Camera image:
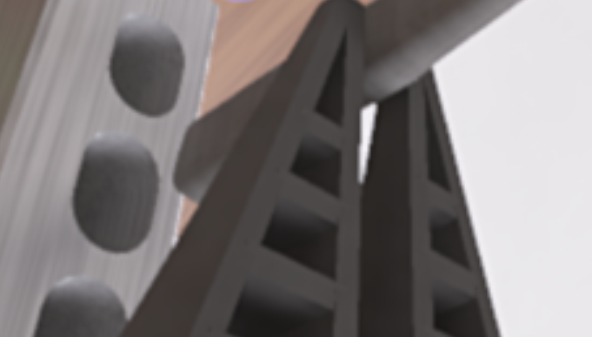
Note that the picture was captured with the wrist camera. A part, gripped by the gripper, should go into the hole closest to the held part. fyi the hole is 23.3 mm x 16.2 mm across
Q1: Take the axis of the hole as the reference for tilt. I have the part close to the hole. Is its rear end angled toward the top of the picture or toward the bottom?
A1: Top

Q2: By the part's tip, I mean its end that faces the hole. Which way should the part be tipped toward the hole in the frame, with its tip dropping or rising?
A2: rising

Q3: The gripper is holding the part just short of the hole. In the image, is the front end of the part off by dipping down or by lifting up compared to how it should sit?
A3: down

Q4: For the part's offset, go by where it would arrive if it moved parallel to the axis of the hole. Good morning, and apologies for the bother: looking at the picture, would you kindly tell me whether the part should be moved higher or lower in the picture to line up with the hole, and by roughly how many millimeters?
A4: Higher, by 2.8 mm

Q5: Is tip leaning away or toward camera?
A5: away

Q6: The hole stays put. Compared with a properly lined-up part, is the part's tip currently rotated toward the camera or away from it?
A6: The tip is rotated 3° away from the camera.

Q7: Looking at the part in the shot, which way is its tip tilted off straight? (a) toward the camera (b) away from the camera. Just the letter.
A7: b
